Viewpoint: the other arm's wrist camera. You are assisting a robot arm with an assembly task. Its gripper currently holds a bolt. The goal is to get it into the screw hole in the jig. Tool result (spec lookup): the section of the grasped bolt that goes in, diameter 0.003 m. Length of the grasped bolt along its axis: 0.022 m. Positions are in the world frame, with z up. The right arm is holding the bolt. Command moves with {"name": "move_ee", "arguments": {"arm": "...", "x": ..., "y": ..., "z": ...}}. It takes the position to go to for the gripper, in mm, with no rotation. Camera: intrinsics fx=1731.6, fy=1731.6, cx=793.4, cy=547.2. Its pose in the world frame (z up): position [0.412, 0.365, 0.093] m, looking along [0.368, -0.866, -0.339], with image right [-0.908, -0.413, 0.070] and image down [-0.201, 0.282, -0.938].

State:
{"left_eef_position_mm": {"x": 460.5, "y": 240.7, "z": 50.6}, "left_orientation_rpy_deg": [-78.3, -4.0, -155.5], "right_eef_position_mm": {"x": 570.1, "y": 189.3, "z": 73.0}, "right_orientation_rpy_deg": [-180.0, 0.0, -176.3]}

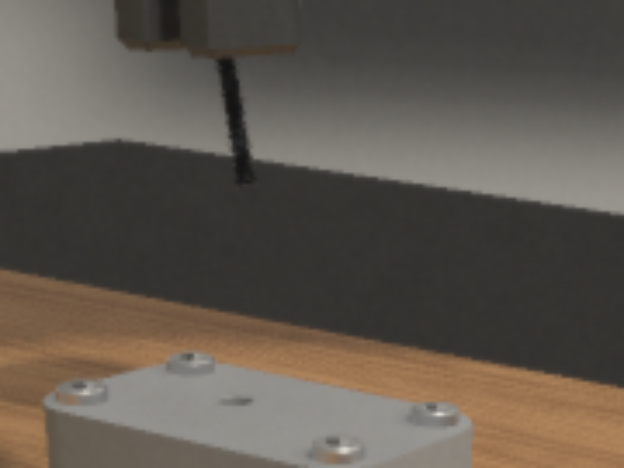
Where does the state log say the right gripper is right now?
{"x": 570.1, "y": 189.3, "z": 73.0}
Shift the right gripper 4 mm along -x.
{"name": "move_ee", "arguments": {"arm": "right", "x": 566.1, "y": 189.3, "z": 73.0}}
